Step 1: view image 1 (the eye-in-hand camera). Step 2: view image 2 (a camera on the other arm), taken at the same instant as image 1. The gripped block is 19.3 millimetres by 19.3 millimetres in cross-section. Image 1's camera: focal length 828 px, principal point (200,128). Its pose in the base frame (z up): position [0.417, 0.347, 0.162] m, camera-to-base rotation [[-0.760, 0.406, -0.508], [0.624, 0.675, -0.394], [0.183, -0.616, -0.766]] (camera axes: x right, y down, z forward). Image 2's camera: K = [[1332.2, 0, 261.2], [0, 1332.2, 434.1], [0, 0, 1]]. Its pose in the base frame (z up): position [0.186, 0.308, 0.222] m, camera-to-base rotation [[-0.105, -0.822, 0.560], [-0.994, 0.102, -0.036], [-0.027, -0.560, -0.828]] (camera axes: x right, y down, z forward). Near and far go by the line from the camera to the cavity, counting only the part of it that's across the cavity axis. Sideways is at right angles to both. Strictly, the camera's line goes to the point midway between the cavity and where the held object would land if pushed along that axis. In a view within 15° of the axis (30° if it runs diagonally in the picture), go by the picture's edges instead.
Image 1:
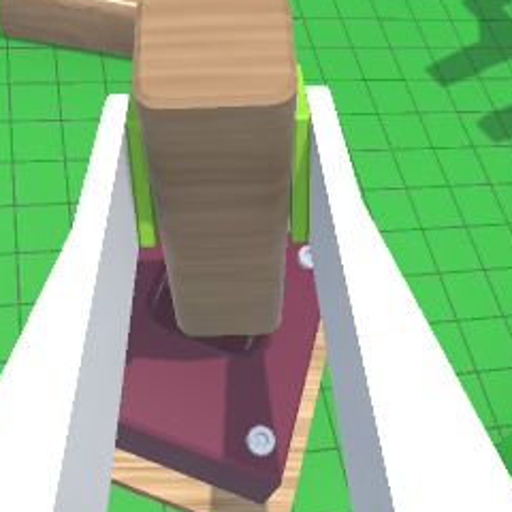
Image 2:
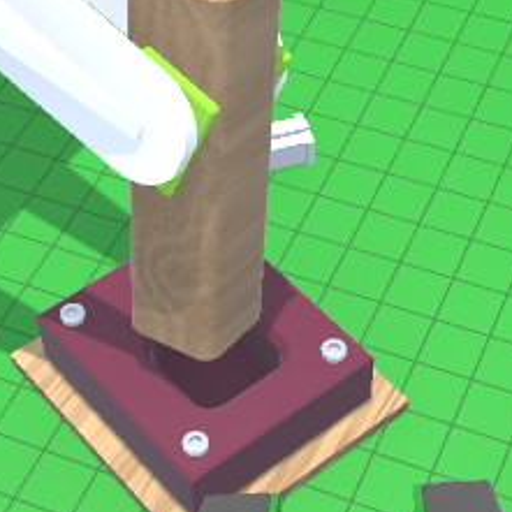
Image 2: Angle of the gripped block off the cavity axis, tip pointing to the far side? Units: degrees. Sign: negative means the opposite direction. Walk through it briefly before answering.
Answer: If it were straight, the gripped block would be seen about 39° from end-on
It's seen about 52° from end-on
Its top leans 52 - 39 = 13° to the far side, so its tip points to the near side
Answer: -13
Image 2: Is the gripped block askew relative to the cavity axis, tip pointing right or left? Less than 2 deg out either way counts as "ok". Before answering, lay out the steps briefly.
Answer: Tip at (196,323)
50 mm back along its center line: (202,82)
If it were straight, that would be at (175,124)
The difference has a component of 31.9 px right
At about 6.2 px/mm, that's 31.9 / 6.2 = 5.1 mm
Its top leans asin(5.1 / 50) = 6° that way, so its tip points left
Answer: Left
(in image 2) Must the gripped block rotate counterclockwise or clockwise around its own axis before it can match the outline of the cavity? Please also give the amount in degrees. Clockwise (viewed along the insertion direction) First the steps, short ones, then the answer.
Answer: Across its tip, its midline runs from (158,306) to (234,340)
Matched to the cavity, that would run from (169,300) to (224,346)
So it's rolled about 18° counterclockwise
Answer: Clockwise, 18 deg
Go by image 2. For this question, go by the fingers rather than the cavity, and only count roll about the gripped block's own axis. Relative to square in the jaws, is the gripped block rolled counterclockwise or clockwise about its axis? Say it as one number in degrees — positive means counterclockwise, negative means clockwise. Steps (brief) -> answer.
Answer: Across its tip, its midline runs from (158,306) to (234,340)
Square in the fingers, that would run from (158,306) to (234,340)
So it's rolled about 0°
Answer: 0
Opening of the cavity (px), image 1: (213,291)
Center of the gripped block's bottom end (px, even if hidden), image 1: (228,288)
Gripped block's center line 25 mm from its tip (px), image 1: (224,223)
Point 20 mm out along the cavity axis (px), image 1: (235,240)
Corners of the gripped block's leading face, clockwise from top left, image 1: (182,248), (271,245), (277,330), (181,333)
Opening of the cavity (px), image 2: (215,350)
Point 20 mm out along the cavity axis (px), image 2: (209,282)
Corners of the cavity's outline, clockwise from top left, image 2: (141,345), (224,292), (289,355), (205,411)
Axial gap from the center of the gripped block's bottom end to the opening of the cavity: 7.6 mm
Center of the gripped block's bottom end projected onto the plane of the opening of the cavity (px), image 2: (199,347)
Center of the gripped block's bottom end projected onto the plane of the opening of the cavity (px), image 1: (219,306)
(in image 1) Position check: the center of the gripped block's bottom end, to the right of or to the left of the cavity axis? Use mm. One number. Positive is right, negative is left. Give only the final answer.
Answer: 2.2
